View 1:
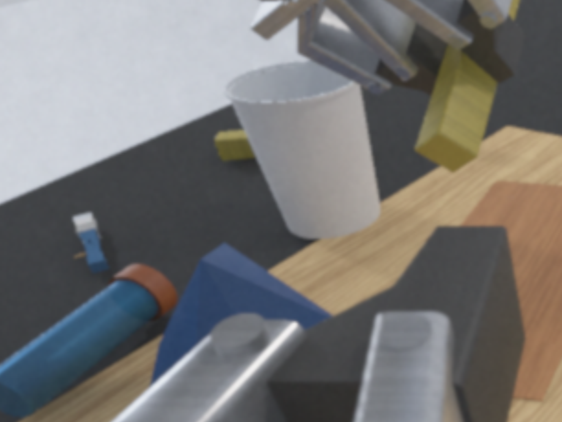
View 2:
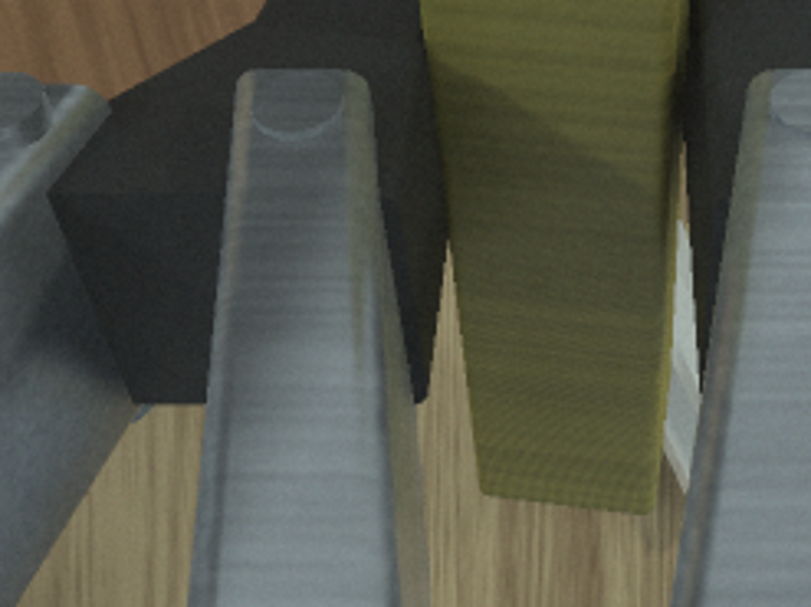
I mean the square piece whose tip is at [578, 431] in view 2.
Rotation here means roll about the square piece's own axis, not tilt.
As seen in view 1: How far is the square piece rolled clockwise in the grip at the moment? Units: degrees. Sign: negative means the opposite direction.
-8
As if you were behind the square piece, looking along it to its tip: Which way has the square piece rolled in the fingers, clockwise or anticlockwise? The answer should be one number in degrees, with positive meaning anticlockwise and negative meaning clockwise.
-8
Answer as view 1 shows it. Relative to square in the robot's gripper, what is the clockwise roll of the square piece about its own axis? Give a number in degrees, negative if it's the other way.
-8
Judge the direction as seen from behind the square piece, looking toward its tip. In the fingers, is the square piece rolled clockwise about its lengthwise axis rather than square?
Yes
